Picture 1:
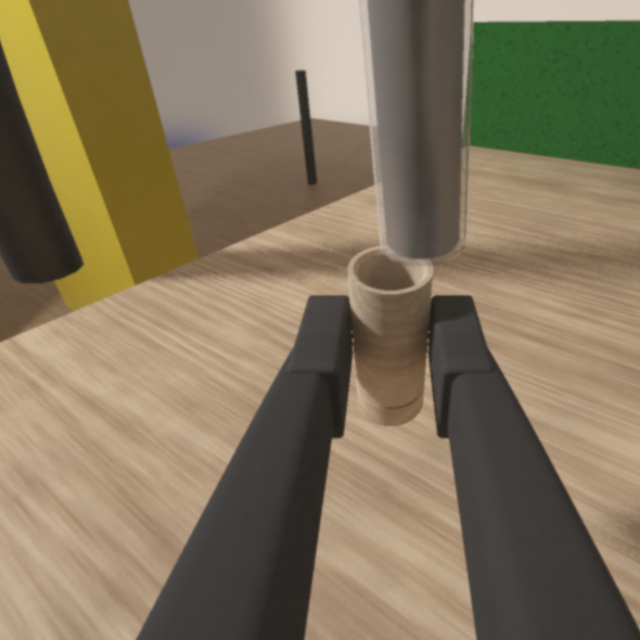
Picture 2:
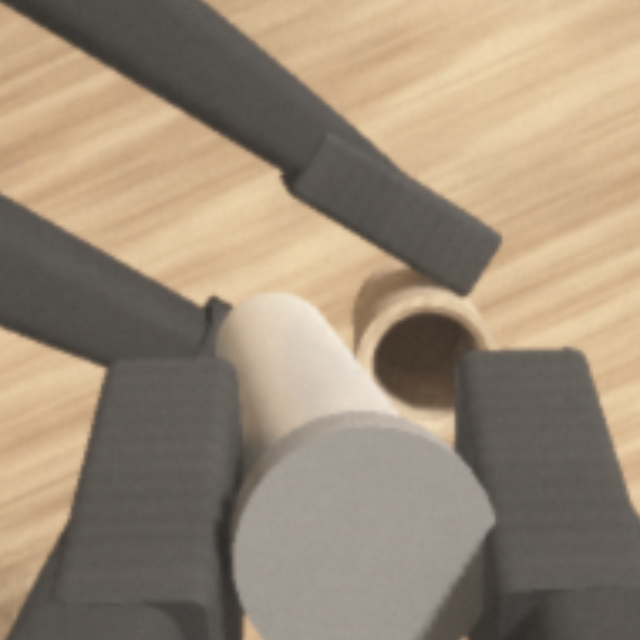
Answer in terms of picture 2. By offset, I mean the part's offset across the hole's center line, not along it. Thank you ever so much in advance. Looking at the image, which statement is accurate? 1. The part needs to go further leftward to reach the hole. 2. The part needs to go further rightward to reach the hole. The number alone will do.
2
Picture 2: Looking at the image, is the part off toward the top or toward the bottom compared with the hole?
It's off toward the top of the image.
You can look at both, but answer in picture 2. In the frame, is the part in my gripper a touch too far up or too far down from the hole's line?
up
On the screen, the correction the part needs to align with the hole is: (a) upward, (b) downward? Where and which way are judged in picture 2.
(b) downward
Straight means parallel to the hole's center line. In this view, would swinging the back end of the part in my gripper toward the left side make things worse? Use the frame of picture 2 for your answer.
No
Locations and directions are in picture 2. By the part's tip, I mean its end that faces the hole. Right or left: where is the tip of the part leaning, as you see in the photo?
left
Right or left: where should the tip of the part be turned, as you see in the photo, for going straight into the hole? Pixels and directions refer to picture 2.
right
